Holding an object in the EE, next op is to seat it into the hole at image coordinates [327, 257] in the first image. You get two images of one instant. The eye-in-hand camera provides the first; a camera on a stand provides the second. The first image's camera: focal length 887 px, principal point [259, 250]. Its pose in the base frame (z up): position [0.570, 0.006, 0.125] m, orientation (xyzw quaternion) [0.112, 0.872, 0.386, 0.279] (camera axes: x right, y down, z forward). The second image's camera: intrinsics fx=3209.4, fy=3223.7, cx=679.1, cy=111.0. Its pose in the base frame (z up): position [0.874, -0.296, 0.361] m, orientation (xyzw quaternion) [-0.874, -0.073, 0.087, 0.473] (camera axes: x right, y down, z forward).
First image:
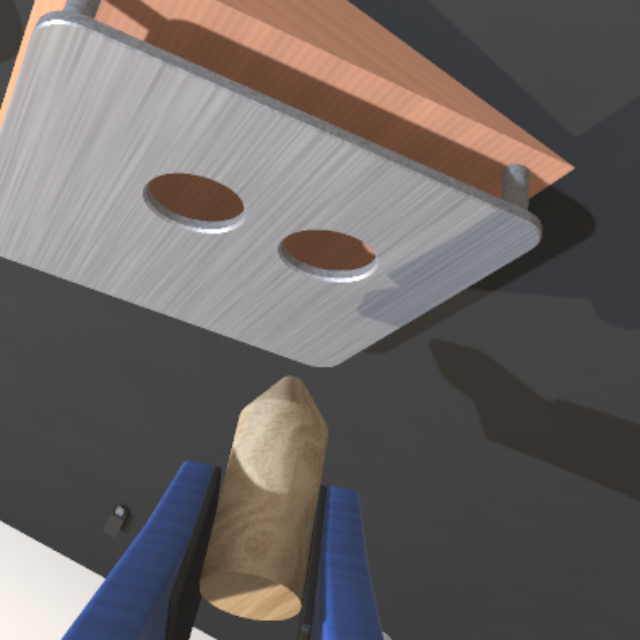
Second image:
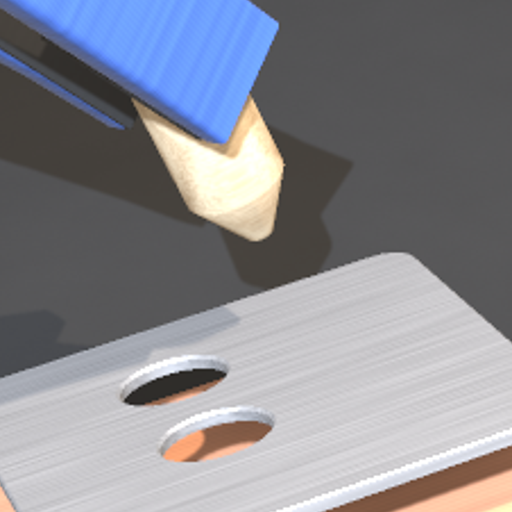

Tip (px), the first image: [292, 383]
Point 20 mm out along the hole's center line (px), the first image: [313, 346]
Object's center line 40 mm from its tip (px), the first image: [257, 555]
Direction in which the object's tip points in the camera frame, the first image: [0.19, -0.70, 0.69]
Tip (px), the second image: [260, 232]
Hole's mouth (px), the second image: [173, 380]
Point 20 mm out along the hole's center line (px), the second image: [146, 276]
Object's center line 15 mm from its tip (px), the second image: [226, 166]
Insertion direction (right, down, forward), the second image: [0.19, 0.93, 0.32]
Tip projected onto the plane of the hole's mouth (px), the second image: [284, 328]
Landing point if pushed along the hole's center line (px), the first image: [305, 305]
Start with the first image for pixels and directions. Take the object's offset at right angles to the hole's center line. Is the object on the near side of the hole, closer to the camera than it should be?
No
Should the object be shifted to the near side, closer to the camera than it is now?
Yes
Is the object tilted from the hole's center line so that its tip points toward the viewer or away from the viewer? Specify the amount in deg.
Away, 15°
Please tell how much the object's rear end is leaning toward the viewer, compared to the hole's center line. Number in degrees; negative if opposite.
15
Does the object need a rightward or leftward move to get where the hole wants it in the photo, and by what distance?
Rightward, 2.9 mm
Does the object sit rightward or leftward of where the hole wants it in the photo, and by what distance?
Leftward, 2.9 mm
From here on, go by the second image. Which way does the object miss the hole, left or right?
right
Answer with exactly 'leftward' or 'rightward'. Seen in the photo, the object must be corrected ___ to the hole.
leftward
